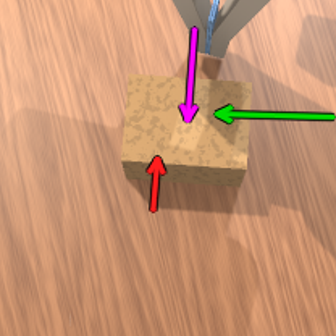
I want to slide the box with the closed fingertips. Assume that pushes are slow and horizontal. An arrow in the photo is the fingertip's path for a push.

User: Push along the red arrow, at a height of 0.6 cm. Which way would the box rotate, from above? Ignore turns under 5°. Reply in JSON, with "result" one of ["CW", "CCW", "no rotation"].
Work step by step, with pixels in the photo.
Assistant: The push goes from [153, 209] to [157, 159].
In the photo, it goes mostly up.
The center of mass is at [186, 132]. Projected to the push's height, it's at [186, 138].
The push's line passes left of the center of mass.
Pushing up, left of the center of mass, turns it clockwise.
Answer: {"result": "CW"}
